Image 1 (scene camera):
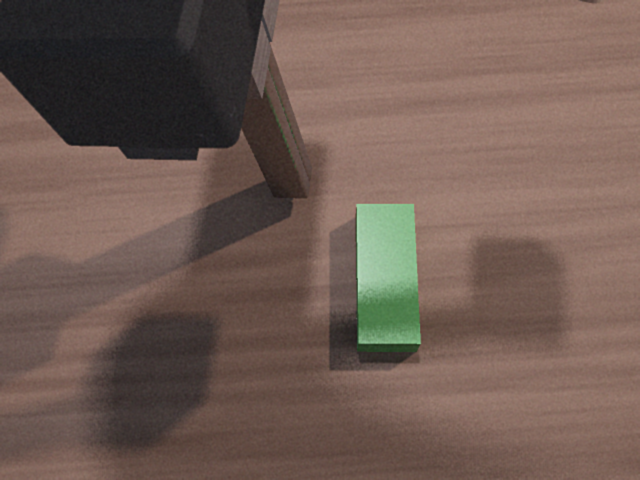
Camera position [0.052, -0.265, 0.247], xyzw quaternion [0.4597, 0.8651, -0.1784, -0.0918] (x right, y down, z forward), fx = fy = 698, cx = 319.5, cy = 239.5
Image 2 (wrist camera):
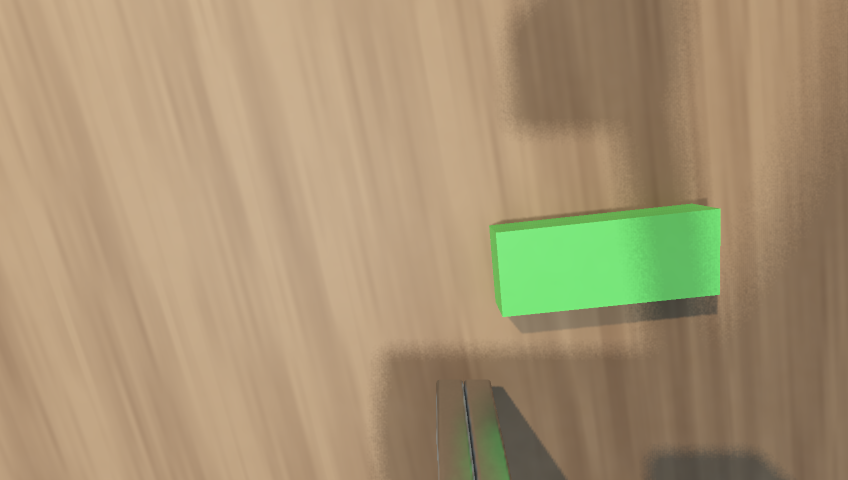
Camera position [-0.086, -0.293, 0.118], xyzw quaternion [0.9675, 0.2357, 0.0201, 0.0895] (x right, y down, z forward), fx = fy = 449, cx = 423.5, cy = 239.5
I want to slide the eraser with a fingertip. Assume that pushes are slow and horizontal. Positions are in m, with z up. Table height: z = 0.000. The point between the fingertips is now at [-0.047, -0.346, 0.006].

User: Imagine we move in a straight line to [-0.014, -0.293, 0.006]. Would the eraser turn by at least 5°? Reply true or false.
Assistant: true
